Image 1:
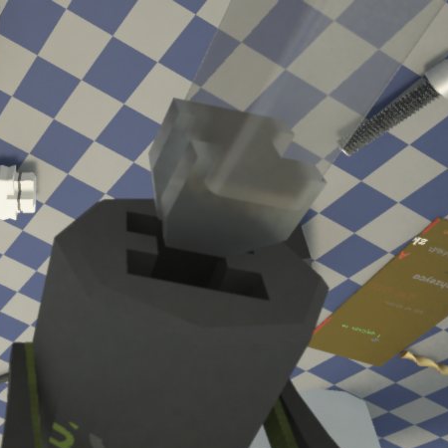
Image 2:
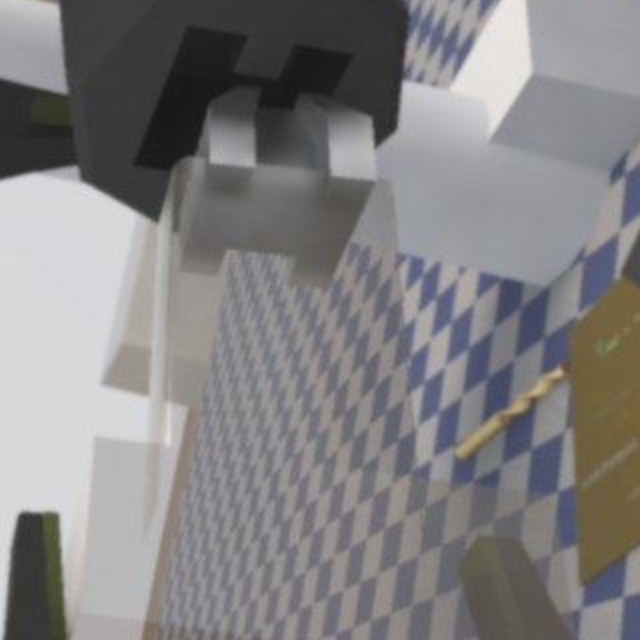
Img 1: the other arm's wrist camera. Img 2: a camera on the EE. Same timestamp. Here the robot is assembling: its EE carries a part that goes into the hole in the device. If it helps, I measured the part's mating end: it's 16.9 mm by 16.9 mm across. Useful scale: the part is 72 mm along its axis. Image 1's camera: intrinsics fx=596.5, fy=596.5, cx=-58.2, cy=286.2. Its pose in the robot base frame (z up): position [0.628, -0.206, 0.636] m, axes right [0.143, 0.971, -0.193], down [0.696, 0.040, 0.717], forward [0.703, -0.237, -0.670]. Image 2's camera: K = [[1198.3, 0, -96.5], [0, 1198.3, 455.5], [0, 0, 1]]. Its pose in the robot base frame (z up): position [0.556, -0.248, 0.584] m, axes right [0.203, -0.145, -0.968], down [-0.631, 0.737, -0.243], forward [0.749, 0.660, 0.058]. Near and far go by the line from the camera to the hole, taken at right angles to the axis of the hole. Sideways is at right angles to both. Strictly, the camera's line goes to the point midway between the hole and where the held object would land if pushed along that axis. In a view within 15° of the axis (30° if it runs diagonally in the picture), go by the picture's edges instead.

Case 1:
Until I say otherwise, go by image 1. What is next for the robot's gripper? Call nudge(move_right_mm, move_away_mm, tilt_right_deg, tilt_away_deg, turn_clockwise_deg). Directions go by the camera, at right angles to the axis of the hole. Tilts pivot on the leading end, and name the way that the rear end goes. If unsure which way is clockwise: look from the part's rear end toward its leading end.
nudge(1.0, -3.4, -8, 4, 9)
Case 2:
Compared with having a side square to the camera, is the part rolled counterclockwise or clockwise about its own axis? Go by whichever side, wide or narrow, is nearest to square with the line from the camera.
Counterclockwise
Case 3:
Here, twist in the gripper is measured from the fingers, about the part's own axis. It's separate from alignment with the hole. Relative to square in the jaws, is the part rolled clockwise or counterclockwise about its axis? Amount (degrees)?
Counterclockwise, 2°
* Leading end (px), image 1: (190, 233)
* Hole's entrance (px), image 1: (191, 251)
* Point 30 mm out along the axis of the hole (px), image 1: (268, 44)
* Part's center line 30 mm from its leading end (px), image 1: (299, 40)
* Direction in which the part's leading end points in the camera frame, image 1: [-0.16, 0.71, 0.68]
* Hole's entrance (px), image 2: (238, 112)
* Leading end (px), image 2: (269, 122)
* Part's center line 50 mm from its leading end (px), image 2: (274, 489)
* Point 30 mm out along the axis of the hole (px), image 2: (280, 293)
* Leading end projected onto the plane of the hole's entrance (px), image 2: (268, 116)
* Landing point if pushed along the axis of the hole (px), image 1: (187, 239)
